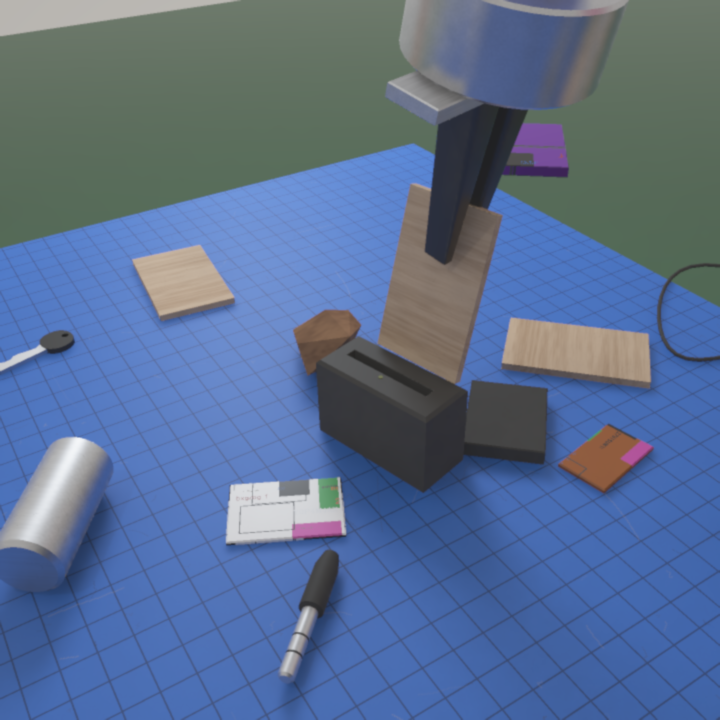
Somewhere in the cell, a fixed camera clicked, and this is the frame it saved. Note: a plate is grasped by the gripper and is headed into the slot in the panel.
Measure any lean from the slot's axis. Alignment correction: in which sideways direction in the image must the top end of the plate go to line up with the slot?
Left
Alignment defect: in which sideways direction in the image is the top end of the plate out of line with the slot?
Right
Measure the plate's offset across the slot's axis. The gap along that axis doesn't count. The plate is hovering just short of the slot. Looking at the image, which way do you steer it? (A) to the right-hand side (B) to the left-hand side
B
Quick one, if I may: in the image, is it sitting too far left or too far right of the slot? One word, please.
right
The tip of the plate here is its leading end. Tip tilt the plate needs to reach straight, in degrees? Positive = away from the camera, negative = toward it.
+12°
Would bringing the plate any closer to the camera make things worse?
No
